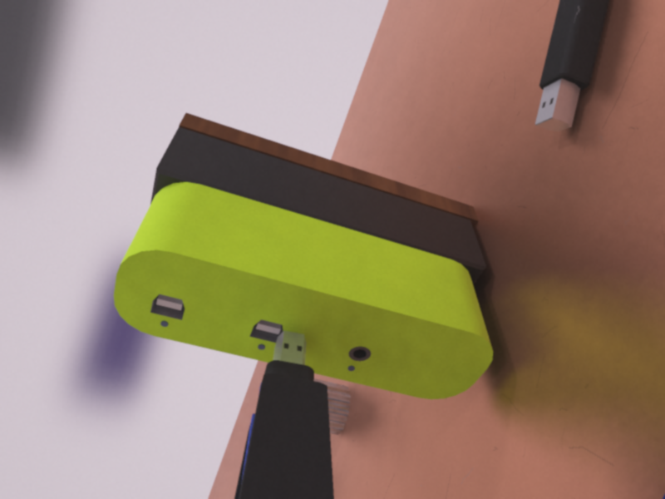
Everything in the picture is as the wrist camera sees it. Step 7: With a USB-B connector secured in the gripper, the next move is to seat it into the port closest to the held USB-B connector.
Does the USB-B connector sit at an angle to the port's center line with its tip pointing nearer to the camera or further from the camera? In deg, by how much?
further, 3.9°

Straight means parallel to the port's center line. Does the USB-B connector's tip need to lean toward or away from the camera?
It needs to lean toward the camera.

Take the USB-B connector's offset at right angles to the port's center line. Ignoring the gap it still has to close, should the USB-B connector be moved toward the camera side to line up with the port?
Yes

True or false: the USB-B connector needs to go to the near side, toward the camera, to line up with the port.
True

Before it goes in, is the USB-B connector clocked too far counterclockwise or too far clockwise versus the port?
counterclockwise
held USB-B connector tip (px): [291, 341]
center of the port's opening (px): [267, 331]
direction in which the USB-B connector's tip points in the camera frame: [0.00, -0.57, 0.82]
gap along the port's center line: 0.6 mm
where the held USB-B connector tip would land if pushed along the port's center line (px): [291, 339]
